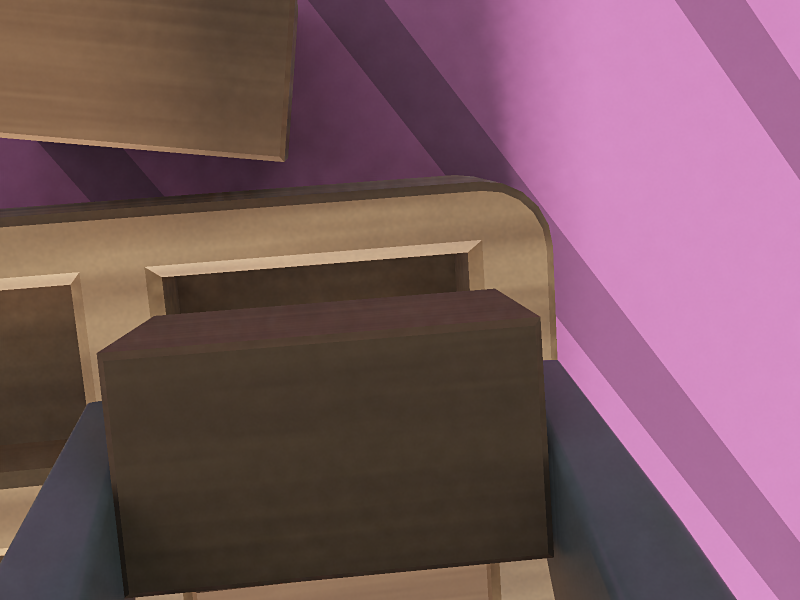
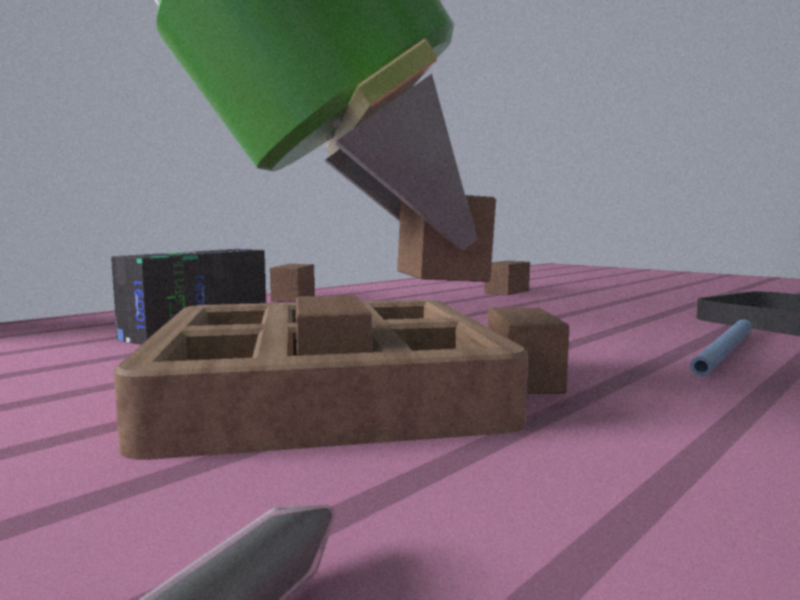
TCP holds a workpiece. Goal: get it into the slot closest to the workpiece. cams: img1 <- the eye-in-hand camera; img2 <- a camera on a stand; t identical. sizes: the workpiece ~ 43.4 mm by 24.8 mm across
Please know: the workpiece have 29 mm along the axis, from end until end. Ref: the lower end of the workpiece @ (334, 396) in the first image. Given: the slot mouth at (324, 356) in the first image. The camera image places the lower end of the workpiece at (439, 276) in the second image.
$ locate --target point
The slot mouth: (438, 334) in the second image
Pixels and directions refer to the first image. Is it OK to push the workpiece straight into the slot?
Not yet. Swing the workpiece's tail end 2° right and 3° down in the image, pivoting on its leading end. Then guide it straight in.
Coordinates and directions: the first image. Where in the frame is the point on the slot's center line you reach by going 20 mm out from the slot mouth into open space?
(327, 391)
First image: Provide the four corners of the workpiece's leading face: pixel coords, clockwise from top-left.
(161, 320), (488, 294), (500, 469), (180, 498)
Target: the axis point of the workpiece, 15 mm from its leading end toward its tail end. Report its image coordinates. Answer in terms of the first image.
(333, 424)
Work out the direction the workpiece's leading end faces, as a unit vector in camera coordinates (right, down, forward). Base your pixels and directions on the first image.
[-0.06, -0.11, 0.99]
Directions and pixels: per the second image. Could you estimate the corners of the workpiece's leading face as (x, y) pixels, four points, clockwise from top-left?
(398, 272), (453, 274), (487, 282), (422, 279)
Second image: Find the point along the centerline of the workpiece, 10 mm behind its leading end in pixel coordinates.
(441, 250)
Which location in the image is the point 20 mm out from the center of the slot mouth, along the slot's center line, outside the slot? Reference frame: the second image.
(439, 282)
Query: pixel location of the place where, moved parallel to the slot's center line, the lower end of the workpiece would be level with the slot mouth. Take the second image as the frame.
(438, 334)
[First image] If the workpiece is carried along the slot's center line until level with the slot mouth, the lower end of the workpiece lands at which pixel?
(330, 357)
